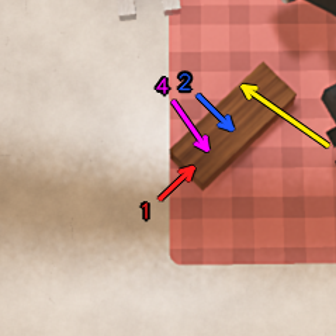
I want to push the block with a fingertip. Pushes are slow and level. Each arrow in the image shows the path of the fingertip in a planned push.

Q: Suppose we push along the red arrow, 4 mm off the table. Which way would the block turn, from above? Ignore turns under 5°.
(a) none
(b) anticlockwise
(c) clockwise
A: a
